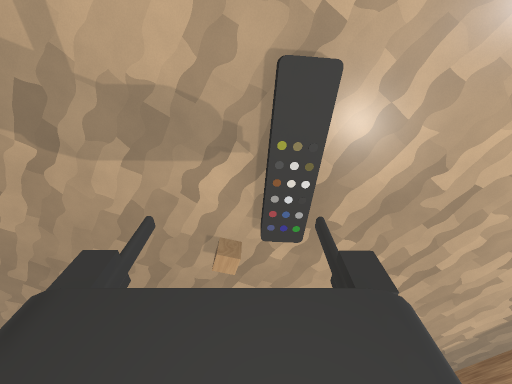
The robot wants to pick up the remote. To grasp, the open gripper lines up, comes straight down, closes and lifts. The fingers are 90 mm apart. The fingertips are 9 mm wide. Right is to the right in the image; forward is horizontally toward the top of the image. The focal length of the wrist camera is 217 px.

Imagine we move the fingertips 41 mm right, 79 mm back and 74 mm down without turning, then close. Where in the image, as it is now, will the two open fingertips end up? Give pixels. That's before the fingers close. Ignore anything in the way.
(240, 236) and (326, 236)

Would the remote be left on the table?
Yes.
